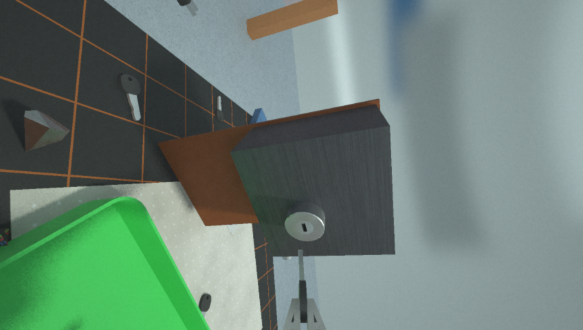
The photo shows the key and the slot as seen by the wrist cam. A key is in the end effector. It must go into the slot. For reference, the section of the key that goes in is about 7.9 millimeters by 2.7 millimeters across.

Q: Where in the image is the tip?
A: (300, 251)
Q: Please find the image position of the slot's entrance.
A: (304, 227)
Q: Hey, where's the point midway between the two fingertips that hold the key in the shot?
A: (302, 301)
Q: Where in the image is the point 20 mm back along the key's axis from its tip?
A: (301, 278)
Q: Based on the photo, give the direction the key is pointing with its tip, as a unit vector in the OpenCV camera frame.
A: [0.00, -0.45, 0.89]
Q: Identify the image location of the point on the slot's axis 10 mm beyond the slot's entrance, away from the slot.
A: (302, 237)
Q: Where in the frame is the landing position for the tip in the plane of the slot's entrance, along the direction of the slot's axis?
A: (304, 227)
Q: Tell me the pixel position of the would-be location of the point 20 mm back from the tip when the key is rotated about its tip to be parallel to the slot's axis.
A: (295, 278)
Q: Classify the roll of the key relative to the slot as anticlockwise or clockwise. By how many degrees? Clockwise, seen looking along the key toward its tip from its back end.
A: Unclear from this view: probably between 32° clockwise and 0°. I'd look again from closer, or from another side.
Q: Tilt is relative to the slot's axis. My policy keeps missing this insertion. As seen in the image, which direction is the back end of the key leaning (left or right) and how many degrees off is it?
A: Right, 9 degrees
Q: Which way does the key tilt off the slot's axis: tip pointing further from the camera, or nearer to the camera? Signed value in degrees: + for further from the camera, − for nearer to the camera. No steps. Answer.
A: 4
